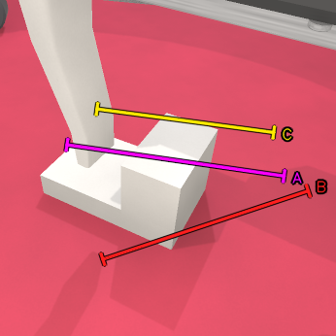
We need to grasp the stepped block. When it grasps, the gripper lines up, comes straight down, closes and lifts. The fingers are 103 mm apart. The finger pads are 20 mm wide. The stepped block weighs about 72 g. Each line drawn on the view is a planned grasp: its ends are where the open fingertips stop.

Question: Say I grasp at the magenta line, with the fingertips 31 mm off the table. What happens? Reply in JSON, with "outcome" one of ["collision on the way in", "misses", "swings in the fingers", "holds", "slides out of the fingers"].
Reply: {"outcome": "holds"}
